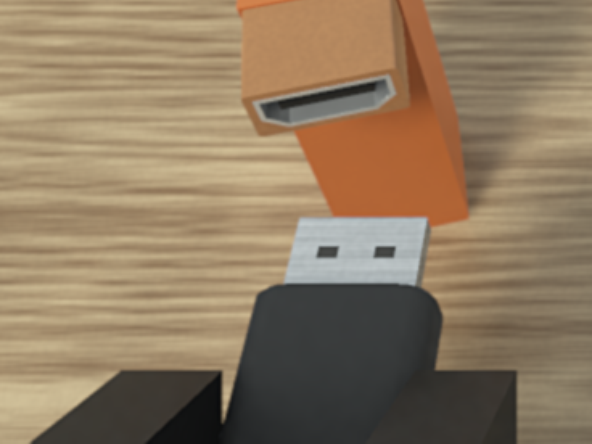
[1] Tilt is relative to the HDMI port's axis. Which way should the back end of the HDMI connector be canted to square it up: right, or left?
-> It should be canted right.

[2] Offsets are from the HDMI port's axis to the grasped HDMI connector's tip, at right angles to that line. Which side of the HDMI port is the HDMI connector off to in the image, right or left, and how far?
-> Right, 4 mm

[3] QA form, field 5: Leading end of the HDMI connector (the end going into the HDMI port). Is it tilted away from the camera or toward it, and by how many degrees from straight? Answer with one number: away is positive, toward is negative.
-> -3°

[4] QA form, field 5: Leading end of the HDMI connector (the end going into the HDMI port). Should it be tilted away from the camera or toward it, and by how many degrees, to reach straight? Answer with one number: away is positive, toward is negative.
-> 3°

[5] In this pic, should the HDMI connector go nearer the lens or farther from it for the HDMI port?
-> Farther

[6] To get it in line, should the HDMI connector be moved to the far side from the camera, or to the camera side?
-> To the far side from the camera, 1 mm.

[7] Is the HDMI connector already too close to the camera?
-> Yes
